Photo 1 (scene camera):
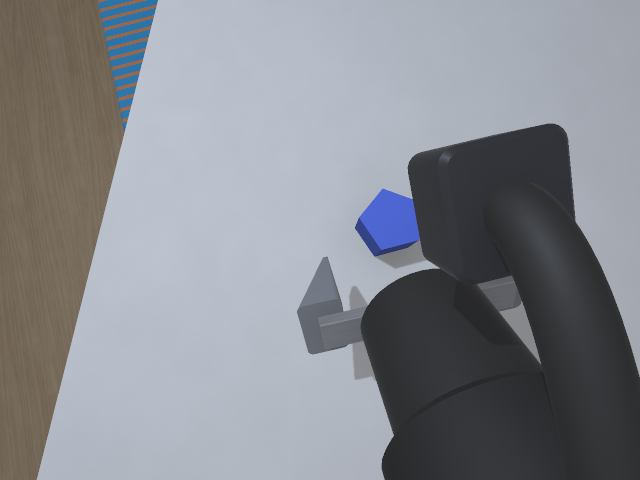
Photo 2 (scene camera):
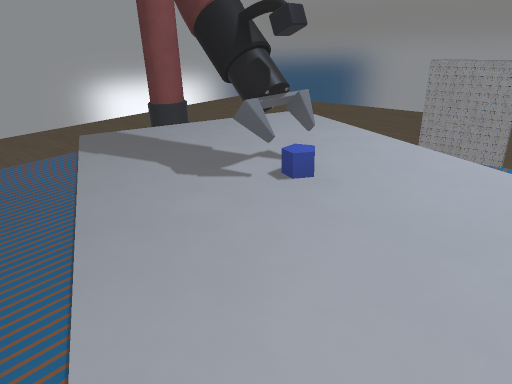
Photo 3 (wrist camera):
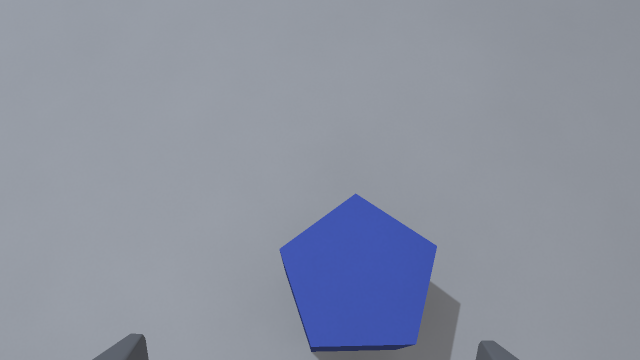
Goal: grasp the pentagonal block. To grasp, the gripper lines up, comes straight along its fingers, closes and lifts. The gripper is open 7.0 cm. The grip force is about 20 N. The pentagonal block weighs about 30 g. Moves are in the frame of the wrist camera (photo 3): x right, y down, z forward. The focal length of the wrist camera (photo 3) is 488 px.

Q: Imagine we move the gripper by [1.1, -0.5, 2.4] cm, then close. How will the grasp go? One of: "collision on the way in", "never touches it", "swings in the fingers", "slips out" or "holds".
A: holds
